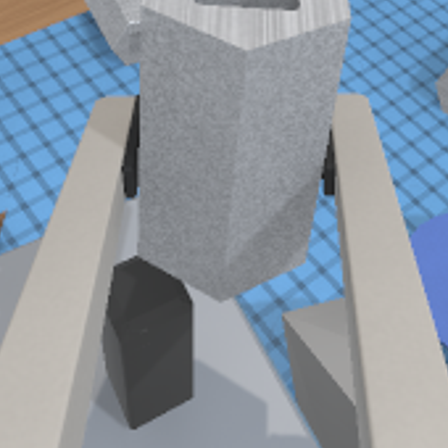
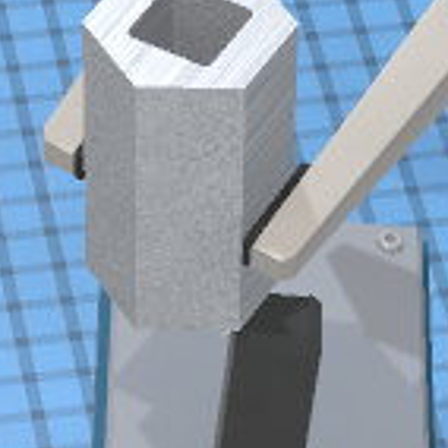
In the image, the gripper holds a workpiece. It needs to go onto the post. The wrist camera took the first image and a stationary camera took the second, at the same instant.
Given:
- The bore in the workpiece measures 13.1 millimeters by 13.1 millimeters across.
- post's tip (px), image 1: (142, 285)
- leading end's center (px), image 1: (222, 221)
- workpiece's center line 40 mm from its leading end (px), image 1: (242, 23)
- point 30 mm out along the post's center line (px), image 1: (133, 171)
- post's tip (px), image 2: (279, 314)
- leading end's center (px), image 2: (187, 267)
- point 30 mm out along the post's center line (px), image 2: (303, 155)
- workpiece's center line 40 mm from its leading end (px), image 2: (189, 64)
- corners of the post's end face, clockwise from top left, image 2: (243, 287), (315, 293), (315, 341), (243, 335)
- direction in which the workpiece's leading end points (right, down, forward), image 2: [-0.02, 0.66, 0.75]
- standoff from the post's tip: 7.5 mm
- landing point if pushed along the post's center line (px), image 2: (182, 306)
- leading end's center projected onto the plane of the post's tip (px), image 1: (221, 247)
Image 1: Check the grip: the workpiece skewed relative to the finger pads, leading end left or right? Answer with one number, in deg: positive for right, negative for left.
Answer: -6
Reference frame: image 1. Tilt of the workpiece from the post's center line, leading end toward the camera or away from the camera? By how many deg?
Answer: toward, 6°
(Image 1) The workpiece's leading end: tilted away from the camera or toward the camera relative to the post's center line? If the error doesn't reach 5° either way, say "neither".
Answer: toward
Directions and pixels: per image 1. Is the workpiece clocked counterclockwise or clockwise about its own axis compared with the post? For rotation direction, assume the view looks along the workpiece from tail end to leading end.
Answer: clockwise
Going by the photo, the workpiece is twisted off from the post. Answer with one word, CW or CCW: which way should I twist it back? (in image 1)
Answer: CCW
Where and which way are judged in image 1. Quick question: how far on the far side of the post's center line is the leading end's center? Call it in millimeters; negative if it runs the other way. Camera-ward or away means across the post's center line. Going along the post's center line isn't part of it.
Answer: 6.0
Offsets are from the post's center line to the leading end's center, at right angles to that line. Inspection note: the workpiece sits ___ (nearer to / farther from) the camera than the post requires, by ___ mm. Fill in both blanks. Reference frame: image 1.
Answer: Farther from, 6.0 mm
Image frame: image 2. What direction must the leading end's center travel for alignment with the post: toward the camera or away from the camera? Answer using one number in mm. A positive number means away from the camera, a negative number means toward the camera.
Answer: 1.4
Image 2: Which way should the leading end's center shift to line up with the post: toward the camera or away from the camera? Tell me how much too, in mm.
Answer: away, 1.4 mm
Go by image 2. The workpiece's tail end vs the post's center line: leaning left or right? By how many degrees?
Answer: left, 5°
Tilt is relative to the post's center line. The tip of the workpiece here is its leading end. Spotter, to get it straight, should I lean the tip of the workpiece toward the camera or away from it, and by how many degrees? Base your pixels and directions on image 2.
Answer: Toward the camera, 5°
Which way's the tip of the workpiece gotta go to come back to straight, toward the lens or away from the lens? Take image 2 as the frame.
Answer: Toward
